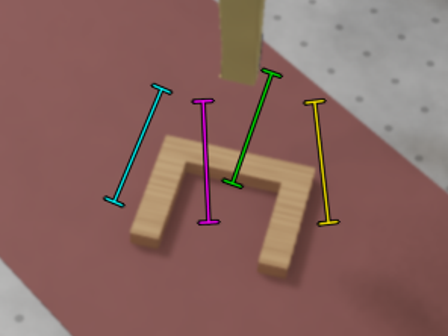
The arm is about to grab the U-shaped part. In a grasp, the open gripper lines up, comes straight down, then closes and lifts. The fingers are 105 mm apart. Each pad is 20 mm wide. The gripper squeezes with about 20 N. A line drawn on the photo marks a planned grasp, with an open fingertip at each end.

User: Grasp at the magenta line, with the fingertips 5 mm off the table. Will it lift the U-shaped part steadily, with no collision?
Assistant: Yes
